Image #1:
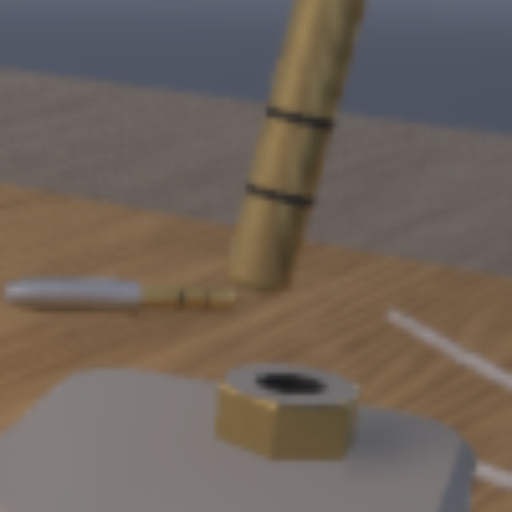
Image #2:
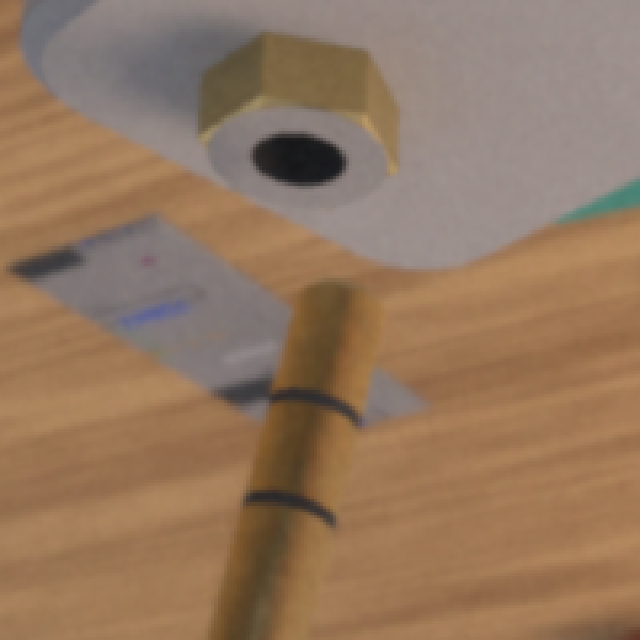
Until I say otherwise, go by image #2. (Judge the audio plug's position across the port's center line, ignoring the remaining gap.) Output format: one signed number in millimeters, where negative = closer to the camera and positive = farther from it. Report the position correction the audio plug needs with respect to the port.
-2
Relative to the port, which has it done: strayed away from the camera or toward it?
away
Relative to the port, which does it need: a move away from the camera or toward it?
toward
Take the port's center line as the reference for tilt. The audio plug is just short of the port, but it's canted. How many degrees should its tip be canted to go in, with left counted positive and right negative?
+11°
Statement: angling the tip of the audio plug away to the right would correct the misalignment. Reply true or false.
false
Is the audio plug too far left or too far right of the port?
right
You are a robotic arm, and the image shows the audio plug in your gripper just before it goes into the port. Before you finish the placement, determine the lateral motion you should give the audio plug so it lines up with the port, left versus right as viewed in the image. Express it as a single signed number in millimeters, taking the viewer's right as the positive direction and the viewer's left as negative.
-4 mm
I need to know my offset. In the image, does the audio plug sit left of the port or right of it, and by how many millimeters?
Right of it, 4 mm
